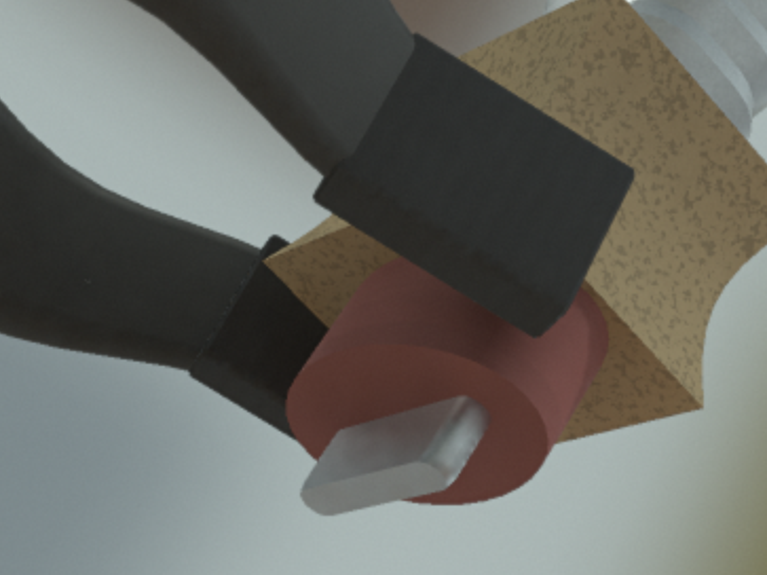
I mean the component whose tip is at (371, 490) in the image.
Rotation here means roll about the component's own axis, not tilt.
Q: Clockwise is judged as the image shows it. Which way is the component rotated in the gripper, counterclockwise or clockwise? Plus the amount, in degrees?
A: clockwise, 18°
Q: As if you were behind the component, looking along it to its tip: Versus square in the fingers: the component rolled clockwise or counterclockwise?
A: counterclockwise
